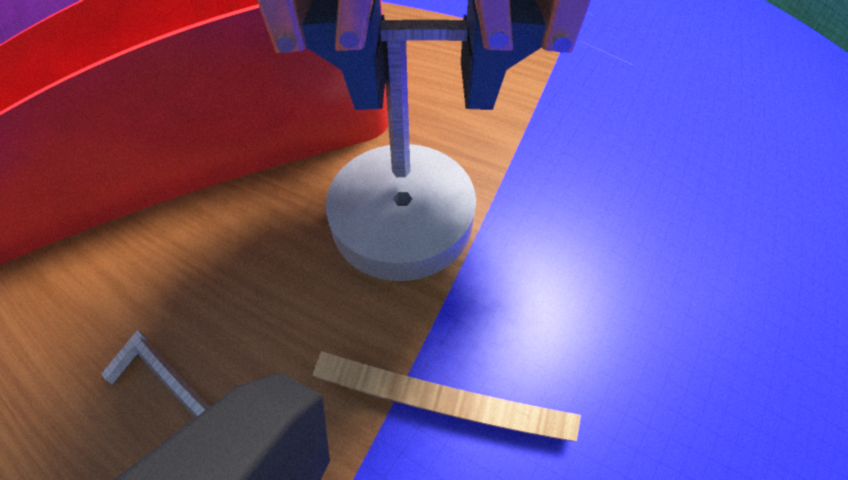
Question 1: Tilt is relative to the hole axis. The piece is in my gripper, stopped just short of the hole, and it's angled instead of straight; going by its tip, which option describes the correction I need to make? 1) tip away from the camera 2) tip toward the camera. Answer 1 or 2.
1
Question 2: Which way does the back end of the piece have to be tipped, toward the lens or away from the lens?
Toward the lens
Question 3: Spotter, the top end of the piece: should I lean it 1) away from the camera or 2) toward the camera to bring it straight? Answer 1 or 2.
2
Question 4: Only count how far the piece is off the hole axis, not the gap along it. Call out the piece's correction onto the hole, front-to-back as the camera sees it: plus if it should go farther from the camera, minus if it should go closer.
-5 mm
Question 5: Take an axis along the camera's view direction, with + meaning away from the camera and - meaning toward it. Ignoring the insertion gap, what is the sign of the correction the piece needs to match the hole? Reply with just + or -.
-
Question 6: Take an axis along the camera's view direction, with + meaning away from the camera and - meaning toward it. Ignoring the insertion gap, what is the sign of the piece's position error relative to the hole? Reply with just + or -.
+
